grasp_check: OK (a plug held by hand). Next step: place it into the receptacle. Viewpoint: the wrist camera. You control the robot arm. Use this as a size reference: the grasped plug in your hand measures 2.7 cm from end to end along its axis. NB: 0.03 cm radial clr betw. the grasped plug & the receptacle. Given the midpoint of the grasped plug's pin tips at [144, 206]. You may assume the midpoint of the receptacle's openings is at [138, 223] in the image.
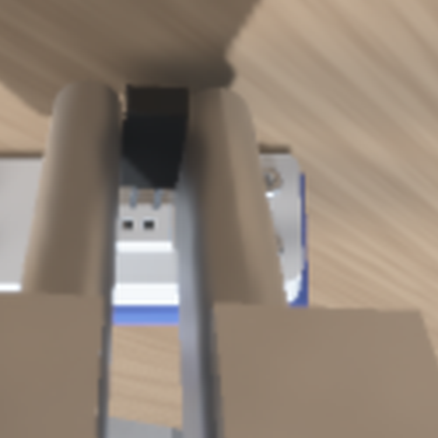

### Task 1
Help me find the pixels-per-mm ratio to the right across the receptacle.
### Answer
6.3
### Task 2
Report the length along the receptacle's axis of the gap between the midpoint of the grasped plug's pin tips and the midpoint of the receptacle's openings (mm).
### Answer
9.7 mm
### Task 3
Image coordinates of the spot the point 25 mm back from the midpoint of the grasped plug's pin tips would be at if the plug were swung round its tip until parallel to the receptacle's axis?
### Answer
[122, 136]
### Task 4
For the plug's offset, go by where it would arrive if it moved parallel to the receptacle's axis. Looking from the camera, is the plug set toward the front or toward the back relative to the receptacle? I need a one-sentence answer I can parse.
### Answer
It is set toward the front.
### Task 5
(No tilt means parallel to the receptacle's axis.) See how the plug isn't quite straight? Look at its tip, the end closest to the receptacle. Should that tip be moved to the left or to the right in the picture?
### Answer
Right
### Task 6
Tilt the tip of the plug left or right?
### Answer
Right
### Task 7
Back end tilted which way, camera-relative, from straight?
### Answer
Away from the camera.
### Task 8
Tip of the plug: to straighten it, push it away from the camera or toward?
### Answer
Away
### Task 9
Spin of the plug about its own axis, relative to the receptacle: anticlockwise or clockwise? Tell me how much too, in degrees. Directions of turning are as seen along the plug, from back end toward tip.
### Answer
Hard to tell from this view: somewhere between 24.0° clockwise and 7.0° anticlockwise. A closer look or another angle would help.
